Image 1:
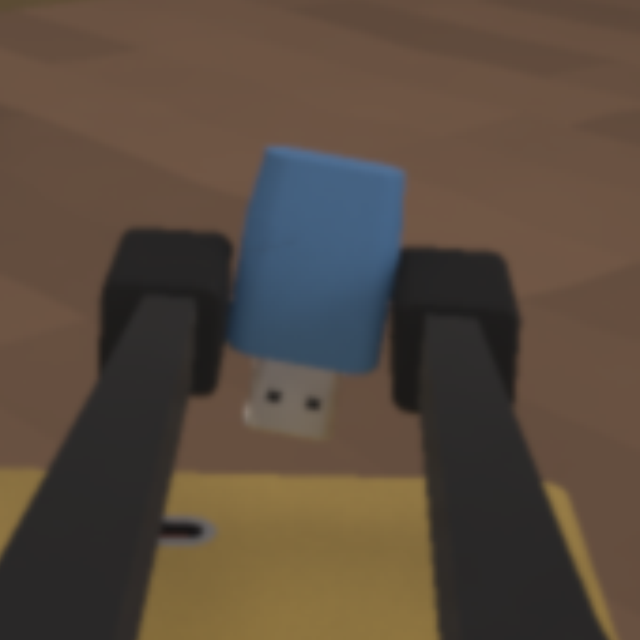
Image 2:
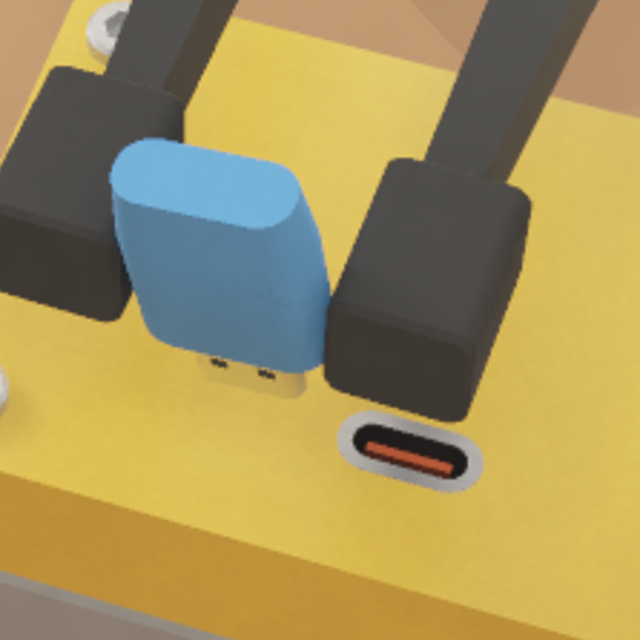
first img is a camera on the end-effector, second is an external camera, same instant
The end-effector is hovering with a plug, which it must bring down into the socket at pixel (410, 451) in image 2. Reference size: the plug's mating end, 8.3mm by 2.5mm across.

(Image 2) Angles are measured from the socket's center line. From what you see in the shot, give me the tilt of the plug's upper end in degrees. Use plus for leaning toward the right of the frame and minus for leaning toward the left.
-10°
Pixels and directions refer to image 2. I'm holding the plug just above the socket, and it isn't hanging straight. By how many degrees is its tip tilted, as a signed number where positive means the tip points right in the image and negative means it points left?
10°
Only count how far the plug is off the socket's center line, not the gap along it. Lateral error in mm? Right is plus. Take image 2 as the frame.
-12 mm
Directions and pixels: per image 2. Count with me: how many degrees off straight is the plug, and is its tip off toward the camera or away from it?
5 degrees, away from the camera.
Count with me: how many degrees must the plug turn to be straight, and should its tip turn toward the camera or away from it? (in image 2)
5 degrees, toward the camera.
